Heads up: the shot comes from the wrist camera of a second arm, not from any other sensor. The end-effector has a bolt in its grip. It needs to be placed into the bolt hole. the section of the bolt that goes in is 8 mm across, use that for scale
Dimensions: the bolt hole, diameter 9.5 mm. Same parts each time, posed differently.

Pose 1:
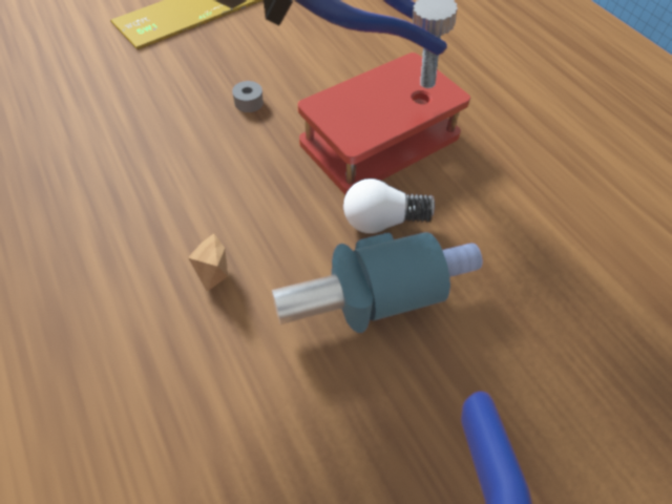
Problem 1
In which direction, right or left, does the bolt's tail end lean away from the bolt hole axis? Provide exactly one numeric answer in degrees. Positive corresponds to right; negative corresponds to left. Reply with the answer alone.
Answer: -5

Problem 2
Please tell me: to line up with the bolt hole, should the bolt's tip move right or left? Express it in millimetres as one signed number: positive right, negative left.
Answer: -1.9

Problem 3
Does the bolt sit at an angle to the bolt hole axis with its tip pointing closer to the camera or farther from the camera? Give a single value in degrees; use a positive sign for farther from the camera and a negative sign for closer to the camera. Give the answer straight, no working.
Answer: 3

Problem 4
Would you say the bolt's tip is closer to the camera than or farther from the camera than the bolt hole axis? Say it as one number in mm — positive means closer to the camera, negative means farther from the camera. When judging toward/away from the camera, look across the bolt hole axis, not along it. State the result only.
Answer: 3.6

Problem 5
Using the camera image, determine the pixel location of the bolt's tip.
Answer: (427, 83)

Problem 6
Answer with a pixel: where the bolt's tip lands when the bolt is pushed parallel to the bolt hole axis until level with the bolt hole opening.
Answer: (424, 102)

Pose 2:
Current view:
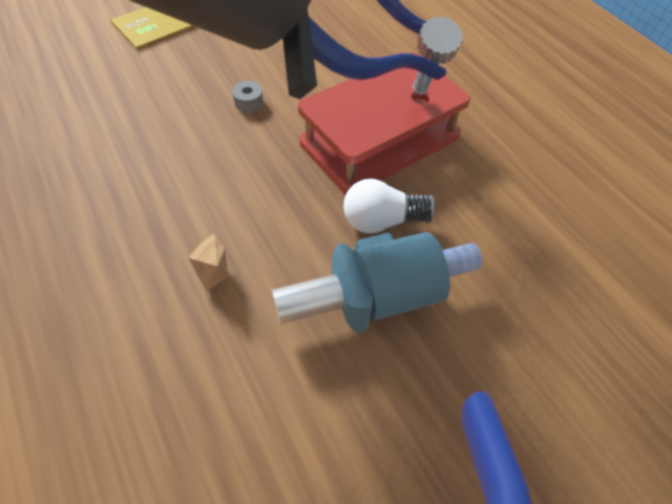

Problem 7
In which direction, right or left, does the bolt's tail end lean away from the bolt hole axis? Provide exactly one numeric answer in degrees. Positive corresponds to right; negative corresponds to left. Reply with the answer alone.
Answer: 7

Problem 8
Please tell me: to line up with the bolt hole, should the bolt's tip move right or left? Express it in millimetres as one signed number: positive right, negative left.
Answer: 1.6

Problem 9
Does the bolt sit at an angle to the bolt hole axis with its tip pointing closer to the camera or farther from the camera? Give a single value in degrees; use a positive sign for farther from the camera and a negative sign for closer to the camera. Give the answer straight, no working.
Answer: 18

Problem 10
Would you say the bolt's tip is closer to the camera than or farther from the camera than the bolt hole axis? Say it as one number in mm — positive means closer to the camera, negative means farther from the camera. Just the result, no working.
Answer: 0.6

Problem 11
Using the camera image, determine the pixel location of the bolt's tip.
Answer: (420, 87)

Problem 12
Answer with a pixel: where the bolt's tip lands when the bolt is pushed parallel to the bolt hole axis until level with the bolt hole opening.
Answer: (418, 97)

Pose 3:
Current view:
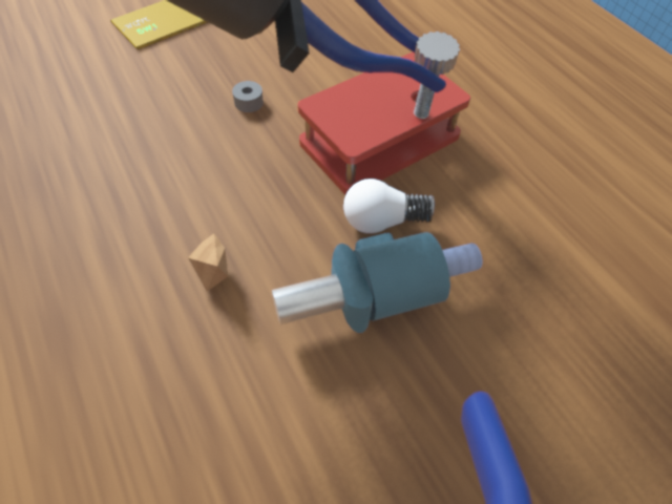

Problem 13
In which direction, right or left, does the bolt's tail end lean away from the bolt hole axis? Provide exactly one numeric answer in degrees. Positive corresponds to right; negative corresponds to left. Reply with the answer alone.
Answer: 2

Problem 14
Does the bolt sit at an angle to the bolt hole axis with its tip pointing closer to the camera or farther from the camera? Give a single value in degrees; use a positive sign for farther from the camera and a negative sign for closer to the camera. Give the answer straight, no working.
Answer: 5

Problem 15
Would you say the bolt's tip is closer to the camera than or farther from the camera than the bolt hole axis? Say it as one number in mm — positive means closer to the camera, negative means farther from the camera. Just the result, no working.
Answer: 13.9

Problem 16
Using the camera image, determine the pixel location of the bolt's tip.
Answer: (421, 113)

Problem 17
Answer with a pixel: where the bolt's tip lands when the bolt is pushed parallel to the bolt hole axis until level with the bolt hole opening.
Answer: (421, 114)

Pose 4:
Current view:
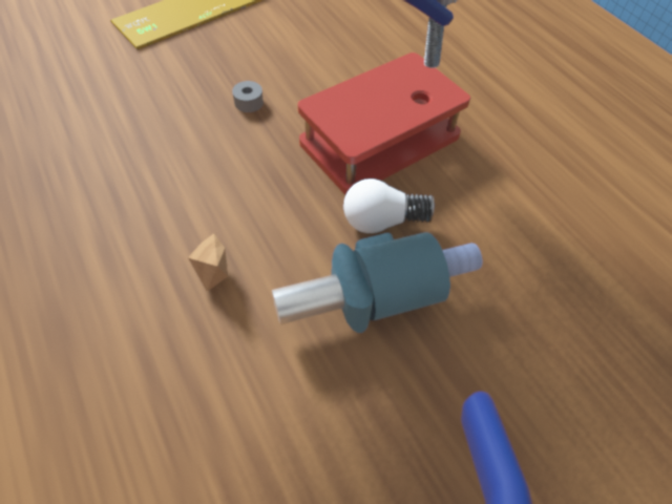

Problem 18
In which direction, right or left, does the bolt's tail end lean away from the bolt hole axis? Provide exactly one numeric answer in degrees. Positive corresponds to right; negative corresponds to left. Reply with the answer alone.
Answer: -5

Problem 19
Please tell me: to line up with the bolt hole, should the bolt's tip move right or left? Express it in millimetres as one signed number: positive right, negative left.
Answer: -1.9

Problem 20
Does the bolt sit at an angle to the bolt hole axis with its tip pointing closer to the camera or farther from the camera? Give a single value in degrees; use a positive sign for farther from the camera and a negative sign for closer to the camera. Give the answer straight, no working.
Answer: -4

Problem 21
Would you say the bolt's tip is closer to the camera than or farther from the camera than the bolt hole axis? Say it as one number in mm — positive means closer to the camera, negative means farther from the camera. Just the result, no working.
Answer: 0.5

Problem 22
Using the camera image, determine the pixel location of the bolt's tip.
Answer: (432, 64)

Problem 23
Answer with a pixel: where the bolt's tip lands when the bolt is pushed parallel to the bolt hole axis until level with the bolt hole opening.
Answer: (424, 98)

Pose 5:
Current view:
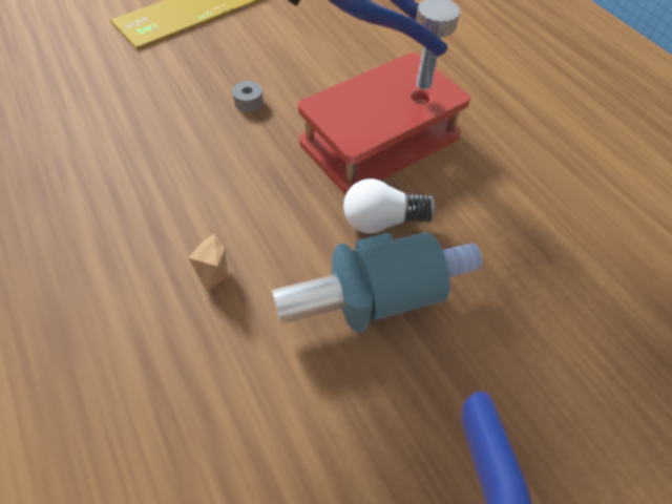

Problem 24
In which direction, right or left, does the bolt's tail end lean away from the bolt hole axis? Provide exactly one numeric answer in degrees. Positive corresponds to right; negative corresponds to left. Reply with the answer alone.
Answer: 0

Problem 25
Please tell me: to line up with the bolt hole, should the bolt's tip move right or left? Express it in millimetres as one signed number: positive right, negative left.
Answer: 0.0

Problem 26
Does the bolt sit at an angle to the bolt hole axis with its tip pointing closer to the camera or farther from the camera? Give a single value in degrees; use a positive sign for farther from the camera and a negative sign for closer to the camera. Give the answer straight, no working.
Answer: 0

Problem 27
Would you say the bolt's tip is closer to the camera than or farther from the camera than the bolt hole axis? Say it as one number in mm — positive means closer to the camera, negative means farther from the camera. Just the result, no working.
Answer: 0.0

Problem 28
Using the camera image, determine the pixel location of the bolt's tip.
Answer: (423, 85)

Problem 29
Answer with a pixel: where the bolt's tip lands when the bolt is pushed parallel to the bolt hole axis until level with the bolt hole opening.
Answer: (421, 97)

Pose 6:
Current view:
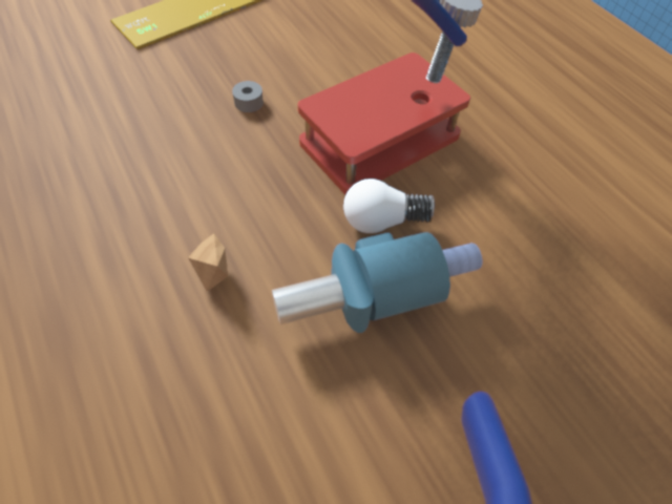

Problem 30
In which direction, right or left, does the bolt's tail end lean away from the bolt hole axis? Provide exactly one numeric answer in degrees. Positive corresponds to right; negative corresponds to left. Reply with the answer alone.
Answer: 7

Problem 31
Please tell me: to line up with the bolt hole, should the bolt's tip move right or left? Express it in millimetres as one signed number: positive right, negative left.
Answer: -4.2

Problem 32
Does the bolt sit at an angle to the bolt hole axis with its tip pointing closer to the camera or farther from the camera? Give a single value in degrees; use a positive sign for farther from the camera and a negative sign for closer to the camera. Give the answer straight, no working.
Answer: -6

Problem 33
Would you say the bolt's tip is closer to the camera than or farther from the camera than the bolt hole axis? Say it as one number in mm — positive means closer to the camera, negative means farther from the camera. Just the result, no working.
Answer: -2.2

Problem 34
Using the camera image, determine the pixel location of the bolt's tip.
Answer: (433, 79)

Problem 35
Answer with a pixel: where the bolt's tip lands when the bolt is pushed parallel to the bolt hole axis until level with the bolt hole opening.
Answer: (429, 95)

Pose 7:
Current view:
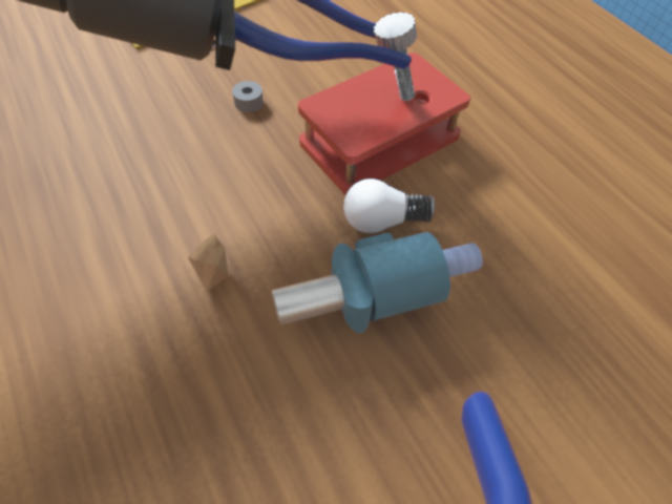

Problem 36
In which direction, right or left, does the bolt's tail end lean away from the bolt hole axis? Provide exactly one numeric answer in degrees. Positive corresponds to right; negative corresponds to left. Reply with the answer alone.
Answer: -16

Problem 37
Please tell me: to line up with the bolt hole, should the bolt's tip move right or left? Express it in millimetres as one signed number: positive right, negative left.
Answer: 7.3

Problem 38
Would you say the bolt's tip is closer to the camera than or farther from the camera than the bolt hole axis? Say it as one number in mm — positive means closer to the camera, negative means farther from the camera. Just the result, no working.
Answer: 2.9

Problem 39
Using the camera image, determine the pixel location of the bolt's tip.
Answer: (407, 96)

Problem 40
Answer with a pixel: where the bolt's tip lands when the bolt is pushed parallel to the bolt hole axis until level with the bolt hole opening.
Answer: (407, 98)

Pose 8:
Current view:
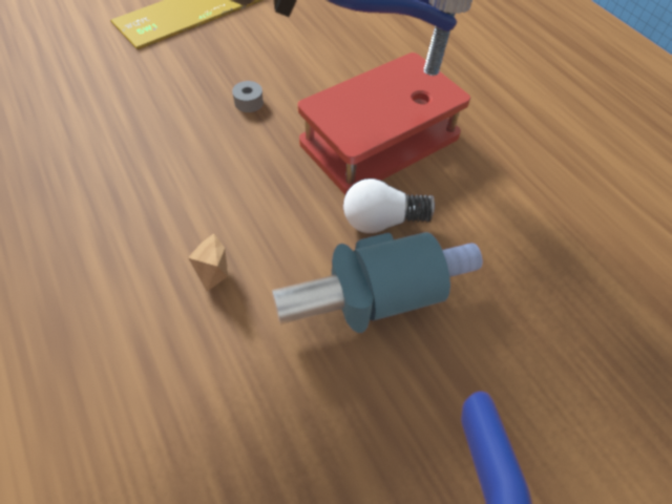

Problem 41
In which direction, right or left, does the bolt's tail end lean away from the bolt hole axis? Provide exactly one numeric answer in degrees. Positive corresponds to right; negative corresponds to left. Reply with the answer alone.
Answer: 3

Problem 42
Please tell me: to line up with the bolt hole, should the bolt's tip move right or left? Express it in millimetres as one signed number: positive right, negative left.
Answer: -2.3

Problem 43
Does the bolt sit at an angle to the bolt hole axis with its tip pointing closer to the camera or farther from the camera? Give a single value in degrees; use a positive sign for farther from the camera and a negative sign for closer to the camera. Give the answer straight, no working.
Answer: -9

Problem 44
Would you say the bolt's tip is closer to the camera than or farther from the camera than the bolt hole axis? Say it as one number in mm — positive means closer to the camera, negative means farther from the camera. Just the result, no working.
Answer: 0.1

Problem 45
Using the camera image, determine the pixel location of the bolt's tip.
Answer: (431, 72)

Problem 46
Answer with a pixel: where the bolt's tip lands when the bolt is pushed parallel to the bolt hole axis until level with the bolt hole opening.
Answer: (425, 97)
